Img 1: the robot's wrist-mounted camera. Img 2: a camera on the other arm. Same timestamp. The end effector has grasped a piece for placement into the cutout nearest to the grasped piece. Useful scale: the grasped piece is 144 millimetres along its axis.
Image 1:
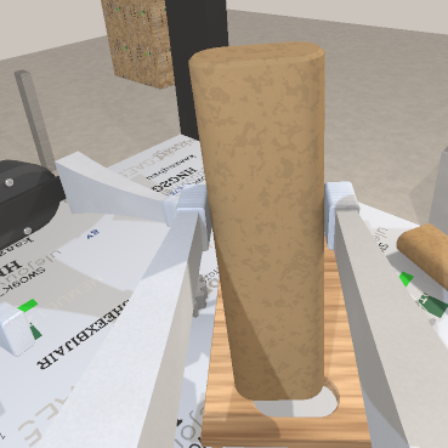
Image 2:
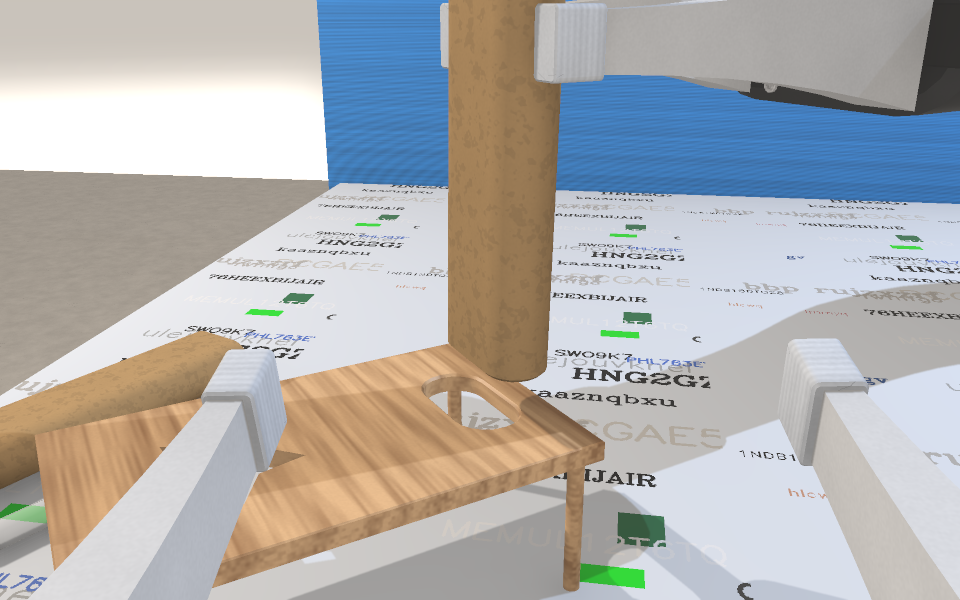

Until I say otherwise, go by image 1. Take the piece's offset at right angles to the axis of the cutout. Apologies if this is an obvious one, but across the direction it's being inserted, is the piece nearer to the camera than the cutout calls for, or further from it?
nearer
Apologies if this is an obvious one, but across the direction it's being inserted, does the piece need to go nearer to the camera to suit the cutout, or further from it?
further
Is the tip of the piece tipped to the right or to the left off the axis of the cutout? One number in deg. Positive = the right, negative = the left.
2
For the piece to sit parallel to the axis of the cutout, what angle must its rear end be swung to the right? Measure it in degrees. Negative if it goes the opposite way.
2
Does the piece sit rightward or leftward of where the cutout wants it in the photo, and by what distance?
Leftward, 7.1 mm
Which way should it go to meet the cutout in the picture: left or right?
Right
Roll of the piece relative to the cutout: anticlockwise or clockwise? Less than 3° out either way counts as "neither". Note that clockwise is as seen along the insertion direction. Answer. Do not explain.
neither
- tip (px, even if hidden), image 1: (278,381)
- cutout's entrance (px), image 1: (294,394)
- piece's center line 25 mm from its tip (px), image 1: (276,341)
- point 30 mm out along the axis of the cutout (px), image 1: (295,350)
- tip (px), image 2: (495,355)
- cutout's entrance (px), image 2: (469,399)
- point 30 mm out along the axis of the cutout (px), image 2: (469,307)
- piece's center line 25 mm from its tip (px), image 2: (497,276)
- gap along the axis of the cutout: 16.4 mm
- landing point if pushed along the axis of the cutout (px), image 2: (495,405)
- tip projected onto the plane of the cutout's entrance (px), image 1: (279,404)
